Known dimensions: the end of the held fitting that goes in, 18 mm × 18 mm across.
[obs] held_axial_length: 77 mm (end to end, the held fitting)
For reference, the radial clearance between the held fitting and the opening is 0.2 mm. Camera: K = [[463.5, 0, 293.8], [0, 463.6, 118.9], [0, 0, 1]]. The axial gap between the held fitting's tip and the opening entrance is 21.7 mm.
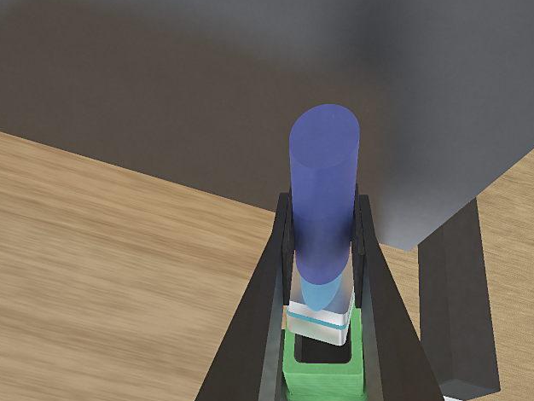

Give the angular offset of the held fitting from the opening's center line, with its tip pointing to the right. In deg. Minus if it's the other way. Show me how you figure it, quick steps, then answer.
Tip at (321, 312)
50 mm back along its center line: (323, 214)
If it were straight, that would be at (308, 214)
The difference has a component of 15.0 px to the right
At about 4.08 px/mm, that's 15.0 / 4.08 = 3.7 mm
Its rear end leans asin(3.7 / 50) = 4° that way, so its tip points to the left
=> -4
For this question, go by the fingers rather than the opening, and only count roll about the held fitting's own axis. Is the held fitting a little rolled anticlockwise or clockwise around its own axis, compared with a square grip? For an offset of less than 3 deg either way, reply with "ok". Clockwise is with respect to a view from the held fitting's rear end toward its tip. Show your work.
Across its tip, its midline runs from (295, 305) to (348, 319)
Square in the fingers, that would run from (294, 311) to (349, 313)
So it's rolled about 13° clockwise
=> Clockwise
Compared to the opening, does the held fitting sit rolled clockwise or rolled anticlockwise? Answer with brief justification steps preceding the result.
Across its tip, its midline runs from (295, 305) to (348, 319)
Matched to the opening, that would run from (294, 311) to (349, 313)
So it's rolled about 13° clockwise
=> Clockwise
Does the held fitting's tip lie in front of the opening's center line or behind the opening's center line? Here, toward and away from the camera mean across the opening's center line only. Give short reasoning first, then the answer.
Tip at (321, 312), opening at (322, 334)
Gap along the axis ≈ 21.7 mm
Pushed straight in, it lands at (326, 342)
Its miss has a component of 8.9 px toward the viewer
Scale that way ≈ 2.91 px/mm
Offset = 8.9 / 2.91 = 3.1 mm
=> In front
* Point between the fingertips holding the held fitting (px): (323, 207)
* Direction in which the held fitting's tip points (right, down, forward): [0.03, 0.75, 0.66]
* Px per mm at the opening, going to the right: 2.8
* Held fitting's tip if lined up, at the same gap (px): (318, 303)
